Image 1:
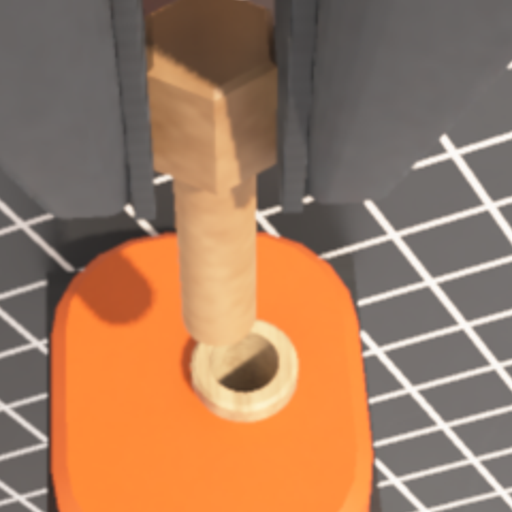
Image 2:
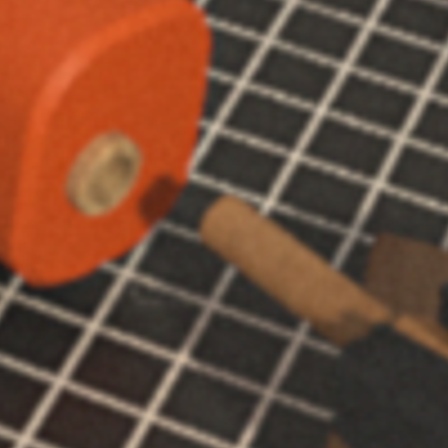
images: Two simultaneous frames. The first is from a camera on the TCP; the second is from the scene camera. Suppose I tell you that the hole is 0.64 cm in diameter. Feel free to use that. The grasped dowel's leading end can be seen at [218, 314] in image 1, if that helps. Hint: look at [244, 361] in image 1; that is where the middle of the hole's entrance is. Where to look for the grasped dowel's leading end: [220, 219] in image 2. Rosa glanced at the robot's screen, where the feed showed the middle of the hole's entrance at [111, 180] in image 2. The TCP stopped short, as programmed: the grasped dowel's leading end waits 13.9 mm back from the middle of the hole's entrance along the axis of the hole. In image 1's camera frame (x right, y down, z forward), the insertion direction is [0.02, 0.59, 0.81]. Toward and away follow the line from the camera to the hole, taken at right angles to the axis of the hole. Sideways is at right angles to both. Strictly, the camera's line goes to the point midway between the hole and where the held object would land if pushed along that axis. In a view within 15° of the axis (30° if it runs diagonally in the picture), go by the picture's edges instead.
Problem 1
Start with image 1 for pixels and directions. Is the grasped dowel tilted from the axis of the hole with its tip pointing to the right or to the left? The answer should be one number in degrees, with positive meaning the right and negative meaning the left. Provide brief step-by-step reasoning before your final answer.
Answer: Tip at [218, 314]
30 mm back along its center line: [212, 96]
If it were straight, that would be at [212, 96]
The difference has a component of 0.0 px to the left
At about 14.1 px/mm, that's 0.0 / 14.1 = 0.0 mm
Its back end leans asin(0.0 / 30) = 0° that way
=> 0
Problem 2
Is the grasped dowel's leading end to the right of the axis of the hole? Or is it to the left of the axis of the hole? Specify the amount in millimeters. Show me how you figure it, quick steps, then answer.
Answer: Tip at [218, 314], hole at [244, 361]
Gap along the axis ≈ 13.9 mm
Pushed straight in, it lands at [221, 395]
Its miss has a component of 23.7 px to the left
Scale that way ≈ 11.2 px/mm
Offset = 23.7 / 11.2 = 2.1 mm
=> 2.1 mm left
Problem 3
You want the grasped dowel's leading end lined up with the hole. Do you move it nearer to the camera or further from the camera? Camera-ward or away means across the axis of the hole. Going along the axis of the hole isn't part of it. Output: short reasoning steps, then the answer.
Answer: Image 1: tip at [218, 314], hole at [244, 361]
Image 2: tip at [220, 219], hole at [111, 180]
Let g be the gap along the axis, d the offset away from image 1's camera, and s the offset to the right in image 1
s ≈ -2.1 mm
In image 1 it looks 3.9 mm out along the axis: 0.49 g + 0.87 d + 0.01 s = 3.9
In image 2 it looks 11.6 mm out along the axis: 0.86 g + 0.35 d - 0.37 s = 11.6
Solving: g = 13.9 mm, d = -3.3 mm
=> further
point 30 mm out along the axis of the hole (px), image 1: [242, 170]
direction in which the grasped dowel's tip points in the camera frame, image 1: [0.02, 0.59, 0.81]
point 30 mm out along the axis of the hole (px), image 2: [311, 335]
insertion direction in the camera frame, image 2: [-0.61, -0.41, 0.68]
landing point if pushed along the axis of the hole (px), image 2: [130, 150]
